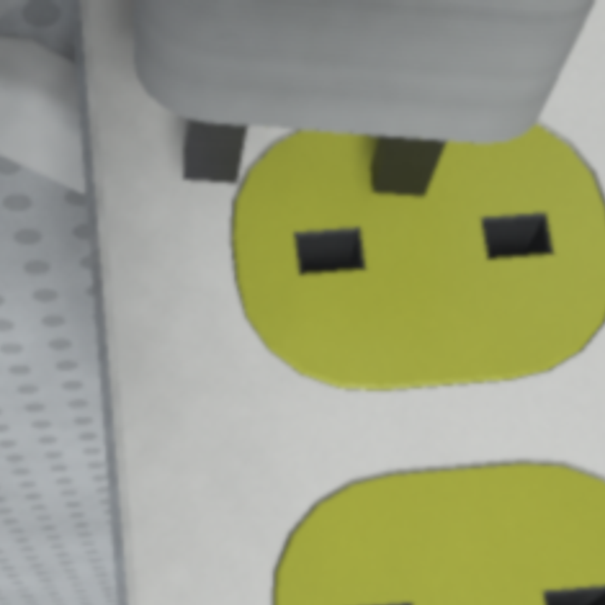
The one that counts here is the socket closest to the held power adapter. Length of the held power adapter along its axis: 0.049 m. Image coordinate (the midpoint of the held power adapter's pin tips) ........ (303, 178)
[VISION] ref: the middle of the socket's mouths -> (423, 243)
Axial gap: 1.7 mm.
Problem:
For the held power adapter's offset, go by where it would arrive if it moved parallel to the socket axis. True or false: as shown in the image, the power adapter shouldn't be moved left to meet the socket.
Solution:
True

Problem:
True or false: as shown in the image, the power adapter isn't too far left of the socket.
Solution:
False

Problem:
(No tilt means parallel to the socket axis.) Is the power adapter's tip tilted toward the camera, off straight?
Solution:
Yes.

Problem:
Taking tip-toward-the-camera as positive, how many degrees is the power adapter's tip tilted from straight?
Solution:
9.9 degrees

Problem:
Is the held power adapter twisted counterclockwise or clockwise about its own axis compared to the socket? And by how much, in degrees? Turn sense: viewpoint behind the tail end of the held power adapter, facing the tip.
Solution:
5.3° clockwise

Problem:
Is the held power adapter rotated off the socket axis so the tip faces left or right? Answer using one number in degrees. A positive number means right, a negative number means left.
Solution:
-3.3

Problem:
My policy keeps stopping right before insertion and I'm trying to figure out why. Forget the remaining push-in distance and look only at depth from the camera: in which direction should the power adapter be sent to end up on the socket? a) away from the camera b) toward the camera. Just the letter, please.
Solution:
b

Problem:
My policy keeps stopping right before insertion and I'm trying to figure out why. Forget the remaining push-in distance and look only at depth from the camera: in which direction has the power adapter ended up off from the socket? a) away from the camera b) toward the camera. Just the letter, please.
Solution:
a
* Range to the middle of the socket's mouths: 14.1 cm
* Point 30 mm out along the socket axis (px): (488, 62)
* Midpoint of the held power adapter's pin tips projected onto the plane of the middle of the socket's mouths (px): (302, 187)
